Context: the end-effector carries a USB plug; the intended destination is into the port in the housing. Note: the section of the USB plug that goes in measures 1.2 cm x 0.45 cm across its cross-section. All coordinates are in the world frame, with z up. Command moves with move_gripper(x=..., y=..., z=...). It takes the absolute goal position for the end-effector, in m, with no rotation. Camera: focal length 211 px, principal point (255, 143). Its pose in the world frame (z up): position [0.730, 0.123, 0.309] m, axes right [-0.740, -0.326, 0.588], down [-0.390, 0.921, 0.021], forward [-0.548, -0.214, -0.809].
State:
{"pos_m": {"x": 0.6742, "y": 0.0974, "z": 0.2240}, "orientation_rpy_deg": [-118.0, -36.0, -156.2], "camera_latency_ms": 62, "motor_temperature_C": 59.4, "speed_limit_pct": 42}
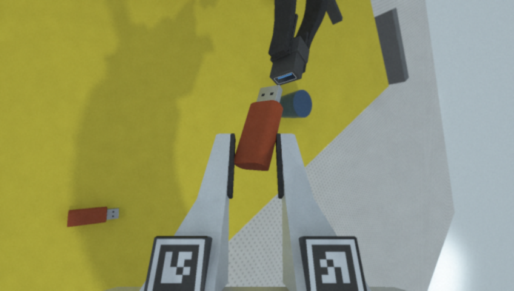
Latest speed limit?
42%
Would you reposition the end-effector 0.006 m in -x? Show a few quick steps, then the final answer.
Now at {"x": 0.6742, "y": 0.0974, "z": 0.2240}
Move by {"x": -0.0060, "y": 0.0000, "z": 0.0000}
x: 0.6742 - 0.0060 = 0.6682
y: 0.0974 + 0.0000 = 0.0974
z: 0.2240 + 0.0000 = 0.2240
So: move_gripper(x=0.6682, y=0.0974, z=0.2240)
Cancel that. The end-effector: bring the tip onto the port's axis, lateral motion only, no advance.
move_gripper(x=0.6648, y=0.0976, z=0.2227)
